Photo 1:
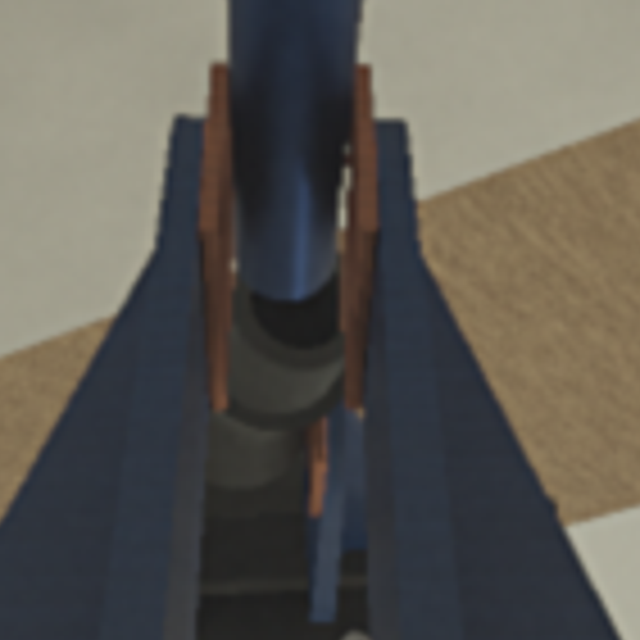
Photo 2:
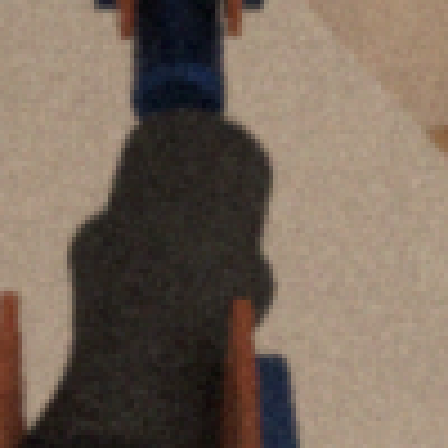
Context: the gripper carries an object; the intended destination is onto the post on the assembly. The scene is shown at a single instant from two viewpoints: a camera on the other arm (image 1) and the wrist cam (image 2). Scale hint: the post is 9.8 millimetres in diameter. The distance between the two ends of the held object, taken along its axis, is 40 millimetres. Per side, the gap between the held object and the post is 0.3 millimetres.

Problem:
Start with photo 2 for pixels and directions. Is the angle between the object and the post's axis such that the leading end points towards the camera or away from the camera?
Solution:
Towards
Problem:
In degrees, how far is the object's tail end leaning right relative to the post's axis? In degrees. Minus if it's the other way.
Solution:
-10
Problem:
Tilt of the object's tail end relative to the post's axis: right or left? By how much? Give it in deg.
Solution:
Left, 10°
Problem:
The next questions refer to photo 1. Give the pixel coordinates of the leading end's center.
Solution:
(300, 301)
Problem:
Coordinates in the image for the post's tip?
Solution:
(285, 259)
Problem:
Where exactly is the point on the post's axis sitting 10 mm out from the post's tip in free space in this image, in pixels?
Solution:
(283, 304)
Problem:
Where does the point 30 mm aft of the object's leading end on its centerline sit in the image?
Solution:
(250, 391)
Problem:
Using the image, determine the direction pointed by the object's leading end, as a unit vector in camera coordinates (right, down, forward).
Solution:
[0.25, -0.44, -0.86]
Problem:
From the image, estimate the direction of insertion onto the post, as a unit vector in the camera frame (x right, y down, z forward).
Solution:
[0.07, -0.51, -0.86]
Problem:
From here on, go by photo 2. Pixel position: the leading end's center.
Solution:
(197, 169)
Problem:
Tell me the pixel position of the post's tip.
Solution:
(178, 109)
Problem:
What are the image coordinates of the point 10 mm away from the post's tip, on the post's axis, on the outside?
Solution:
(179, 173)
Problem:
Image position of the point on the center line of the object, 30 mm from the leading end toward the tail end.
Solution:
(138, 410)
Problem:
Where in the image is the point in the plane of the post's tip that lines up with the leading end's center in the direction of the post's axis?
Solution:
(196, 110)
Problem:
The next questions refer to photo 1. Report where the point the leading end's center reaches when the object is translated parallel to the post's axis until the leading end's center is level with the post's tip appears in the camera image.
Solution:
(303, 259)
